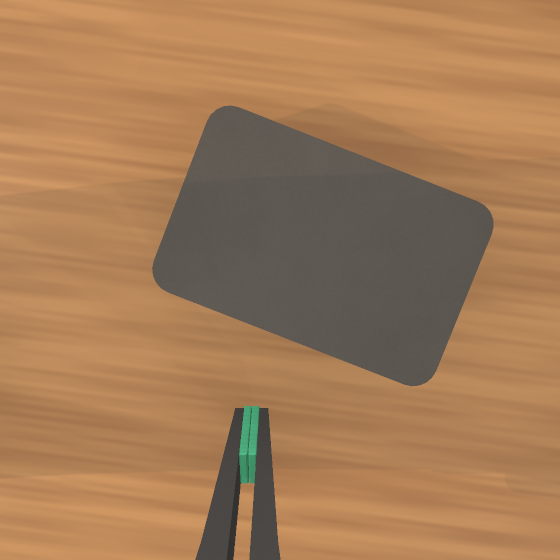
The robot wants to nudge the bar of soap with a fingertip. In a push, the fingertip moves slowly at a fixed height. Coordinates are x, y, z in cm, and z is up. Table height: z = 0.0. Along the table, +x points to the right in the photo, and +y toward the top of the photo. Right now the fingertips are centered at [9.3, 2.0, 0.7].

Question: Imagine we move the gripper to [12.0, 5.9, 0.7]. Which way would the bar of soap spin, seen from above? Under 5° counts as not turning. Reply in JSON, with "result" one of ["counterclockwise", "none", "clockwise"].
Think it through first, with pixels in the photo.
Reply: The push goes from [252, 419] to [332, 305].
In the photo, it goes mostly up.
The center of mass is at [318, 248].
The push's line passes right of the center of mass.
Pushing up, right of the center of mass, turns it counterclockwise.
Answer: {"result": "counterclockwise"}

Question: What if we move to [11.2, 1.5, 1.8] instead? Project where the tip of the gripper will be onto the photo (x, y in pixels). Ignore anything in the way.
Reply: [309, 446]

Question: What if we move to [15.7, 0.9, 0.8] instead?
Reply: [440, 451]
